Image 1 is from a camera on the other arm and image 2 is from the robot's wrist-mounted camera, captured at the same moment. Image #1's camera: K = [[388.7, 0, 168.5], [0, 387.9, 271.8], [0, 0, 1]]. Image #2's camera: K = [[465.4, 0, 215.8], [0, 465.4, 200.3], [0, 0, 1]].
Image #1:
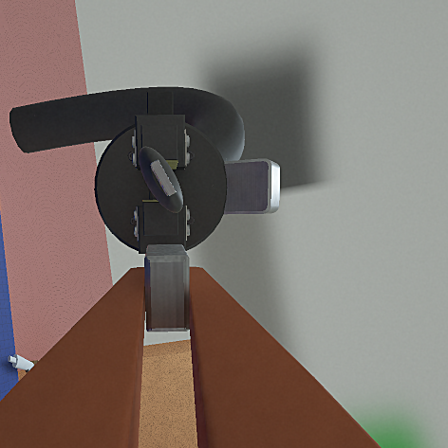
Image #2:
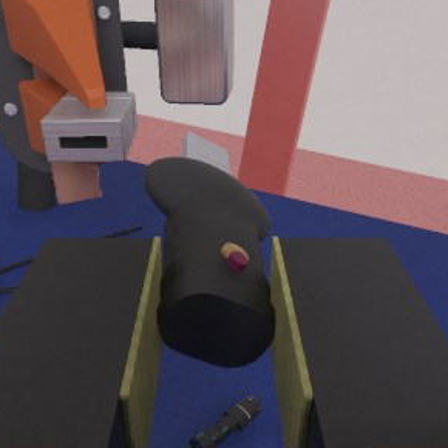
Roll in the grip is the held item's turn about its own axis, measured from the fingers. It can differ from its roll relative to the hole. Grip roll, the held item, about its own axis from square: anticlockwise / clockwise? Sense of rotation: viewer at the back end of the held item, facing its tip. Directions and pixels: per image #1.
clockwise
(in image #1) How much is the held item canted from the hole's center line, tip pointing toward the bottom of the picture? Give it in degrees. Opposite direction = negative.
1
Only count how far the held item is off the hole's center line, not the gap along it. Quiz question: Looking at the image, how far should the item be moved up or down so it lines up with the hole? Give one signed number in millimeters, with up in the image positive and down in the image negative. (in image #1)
-27.3 mm
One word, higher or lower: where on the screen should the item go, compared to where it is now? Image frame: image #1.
lower
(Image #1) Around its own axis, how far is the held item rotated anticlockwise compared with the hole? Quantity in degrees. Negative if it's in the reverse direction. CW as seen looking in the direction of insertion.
-29
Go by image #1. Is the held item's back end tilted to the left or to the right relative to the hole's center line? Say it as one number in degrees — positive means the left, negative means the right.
1
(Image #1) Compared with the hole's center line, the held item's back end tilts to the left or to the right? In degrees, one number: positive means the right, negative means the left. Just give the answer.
-1
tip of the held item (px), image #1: (163, 178)
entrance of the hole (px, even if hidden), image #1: (165, 275)
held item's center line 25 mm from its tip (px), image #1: (161, 180)
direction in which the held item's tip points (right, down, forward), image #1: [0.04, 0.21, -0.98]
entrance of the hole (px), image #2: (83, 142)
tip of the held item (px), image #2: (205, 144)
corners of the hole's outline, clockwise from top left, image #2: (58, 136), (106, 136), (107, 147), (60, 148)
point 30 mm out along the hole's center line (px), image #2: (42, 208)
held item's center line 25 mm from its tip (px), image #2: (208, 200)
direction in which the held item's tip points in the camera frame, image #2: [-0.05, -0.50, 0.87]
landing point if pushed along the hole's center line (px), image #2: (205, 141)
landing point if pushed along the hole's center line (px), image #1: (163, 177)
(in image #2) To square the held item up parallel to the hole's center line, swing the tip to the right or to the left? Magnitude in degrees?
2° right
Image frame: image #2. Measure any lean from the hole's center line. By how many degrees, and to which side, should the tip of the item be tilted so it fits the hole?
2° to the right
